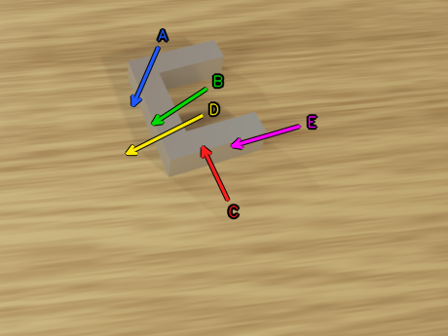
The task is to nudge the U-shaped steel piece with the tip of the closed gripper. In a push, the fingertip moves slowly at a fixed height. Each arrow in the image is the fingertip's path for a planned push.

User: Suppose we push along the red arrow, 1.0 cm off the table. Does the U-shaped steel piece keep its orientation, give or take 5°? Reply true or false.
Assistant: true
